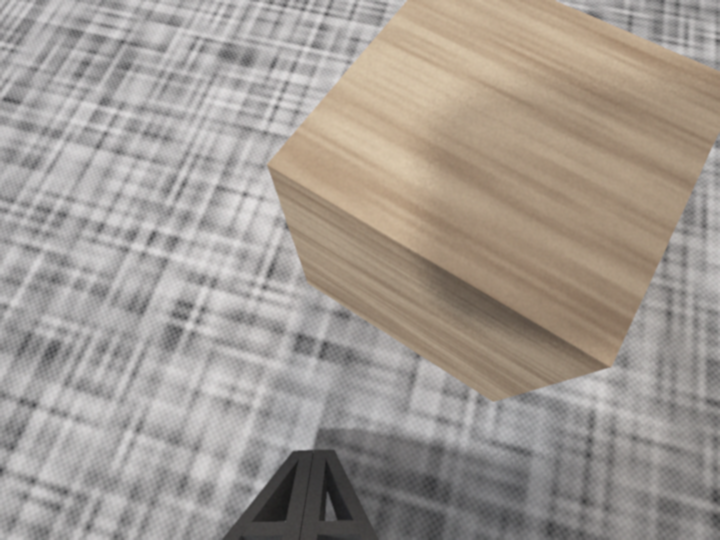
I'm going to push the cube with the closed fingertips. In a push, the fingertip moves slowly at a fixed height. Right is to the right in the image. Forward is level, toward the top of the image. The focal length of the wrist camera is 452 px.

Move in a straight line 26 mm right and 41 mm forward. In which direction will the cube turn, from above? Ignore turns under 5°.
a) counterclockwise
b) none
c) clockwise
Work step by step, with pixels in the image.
The push goes from (314, 465) to (429, 279).
In the image, it goes mostly up.
The center of mass is at (473, 206). Projected to the push's height, it's at (454, 245).
The push's line passes through the center of mass.
Pushing up, through the center of mass, slides it with almost no turn.
Answer: b
